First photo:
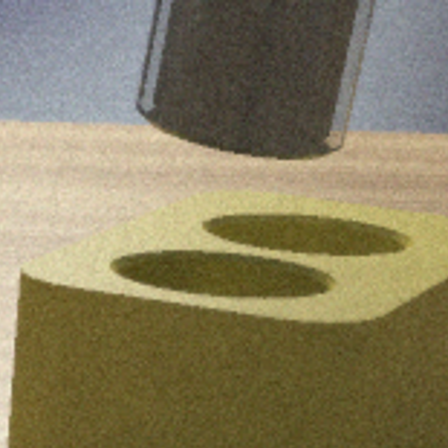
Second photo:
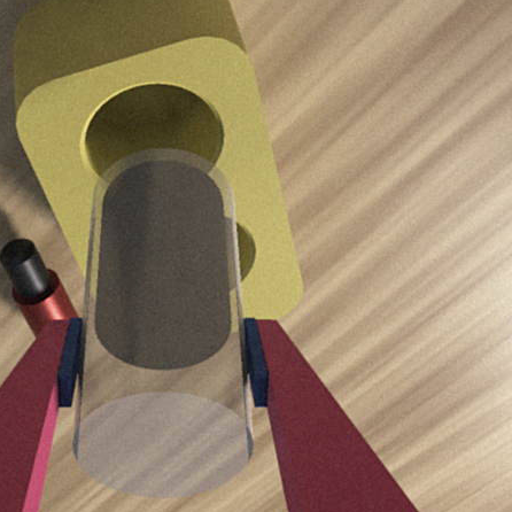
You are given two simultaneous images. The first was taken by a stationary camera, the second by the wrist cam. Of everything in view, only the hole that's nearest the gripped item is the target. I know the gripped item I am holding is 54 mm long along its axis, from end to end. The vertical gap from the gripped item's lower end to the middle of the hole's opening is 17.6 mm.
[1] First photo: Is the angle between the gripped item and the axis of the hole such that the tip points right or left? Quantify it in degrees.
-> 6° left
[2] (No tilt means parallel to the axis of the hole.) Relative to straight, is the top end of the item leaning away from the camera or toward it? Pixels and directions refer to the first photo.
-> It leans 4 degrees toward the camera.
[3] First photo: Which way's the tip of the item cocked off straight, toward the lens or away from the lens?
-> Away
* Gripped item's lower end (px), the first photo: (238, 132)
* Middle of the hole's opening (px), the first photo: (223, 273)
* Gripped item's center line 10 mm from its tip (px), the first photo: (254, 51)
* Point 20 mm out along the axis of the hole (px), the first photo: (238, 111)
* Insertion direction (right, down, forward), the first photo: [-0.06, 0.94, 0.33]
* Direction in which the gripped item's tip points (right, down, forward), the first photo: [-0.15, 0.90, 0.41]
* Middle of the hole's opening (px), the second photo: (152, 143)
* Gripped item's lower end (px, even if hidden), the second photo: (163, 201)
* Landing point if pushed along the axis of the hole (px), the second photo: (151, 144)
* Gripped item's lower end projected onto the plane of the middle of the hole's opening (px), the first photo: (224, 274)
